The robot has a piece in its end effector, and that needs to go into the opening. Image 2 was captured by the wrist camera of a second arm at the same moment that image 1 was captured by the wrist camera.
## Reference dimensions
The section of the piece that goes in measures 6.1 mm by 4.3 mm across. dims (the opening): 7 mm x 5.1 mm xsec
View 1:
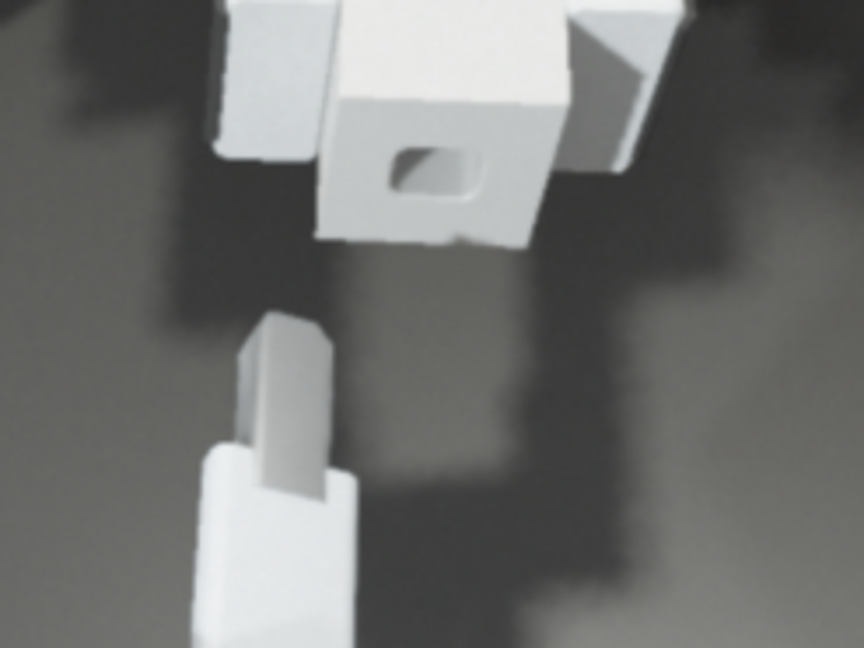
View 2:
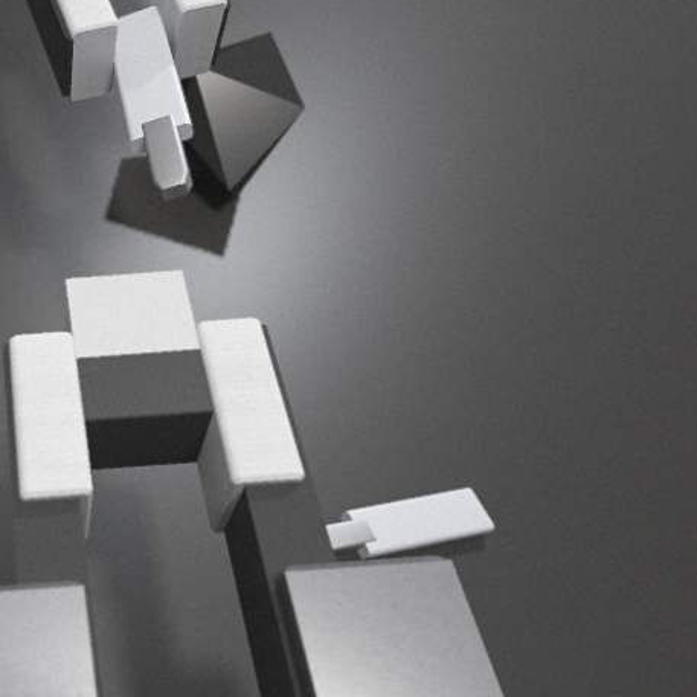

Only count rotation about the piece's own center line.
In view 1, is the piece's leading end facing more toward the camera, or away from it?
away

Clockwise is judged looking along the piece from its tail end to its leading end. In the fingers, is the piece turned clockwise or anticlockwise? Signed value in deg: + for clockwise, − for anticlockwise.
17
